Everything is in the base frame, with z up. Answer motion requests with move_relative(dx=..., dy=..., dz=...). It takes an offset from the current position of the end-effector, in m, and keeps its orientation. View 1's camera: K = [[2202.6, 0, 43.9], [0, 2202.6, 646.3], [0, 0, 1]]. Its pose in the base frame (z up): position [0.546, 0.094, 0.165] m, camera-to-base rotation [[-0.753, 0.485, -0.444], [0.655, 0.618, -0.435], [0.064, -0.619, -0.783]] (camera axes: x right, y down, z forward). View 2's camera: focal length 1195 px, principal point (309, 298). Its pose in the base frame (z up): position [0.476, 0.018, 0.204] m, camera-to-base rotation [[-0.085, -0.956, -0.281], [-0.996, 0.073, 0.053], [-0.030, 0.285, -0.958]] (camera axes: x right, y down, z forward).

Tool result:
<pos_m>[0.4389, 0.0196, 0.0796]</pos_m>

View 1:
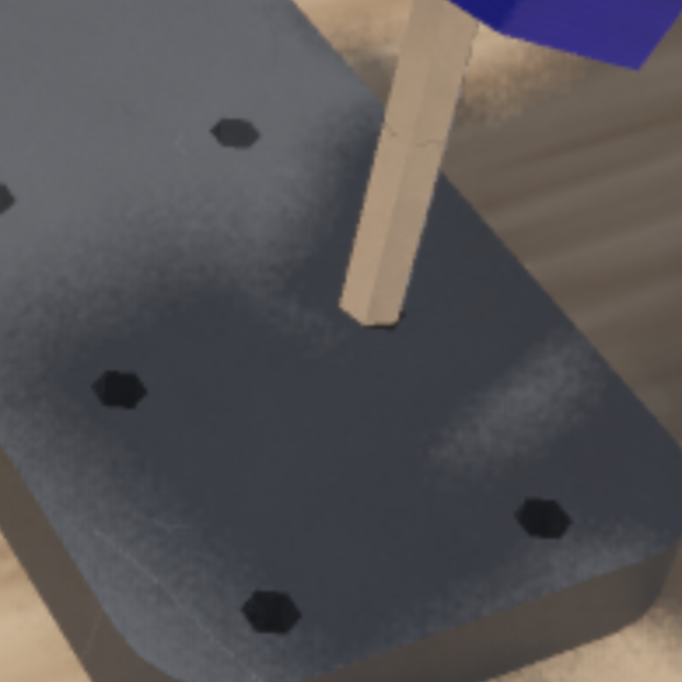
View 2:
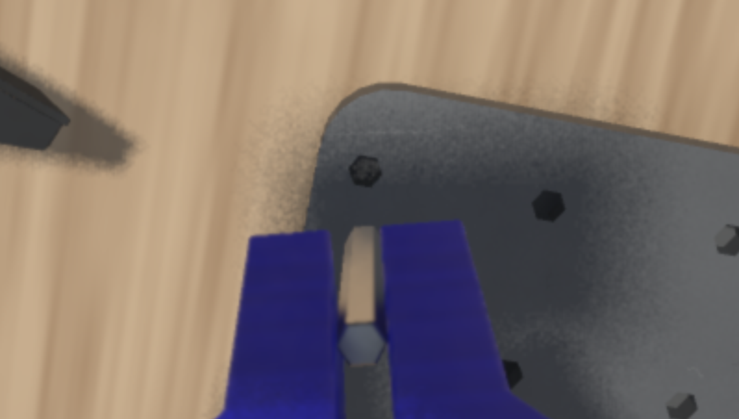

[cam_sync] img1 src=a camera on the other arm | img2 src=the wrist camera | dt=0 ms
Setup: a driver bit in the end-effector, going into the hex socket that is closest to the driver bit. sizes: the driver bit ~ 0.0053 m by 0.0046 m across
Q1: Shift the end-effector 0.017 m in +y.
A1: move_relative(dx=0.0000, dy=0.0170, dz=0.0000)
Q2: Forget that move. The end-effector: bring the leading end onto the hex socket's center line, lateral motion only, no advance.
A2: move_relative(dx=0.0028, dy=-0.0008, dz=0.0000)
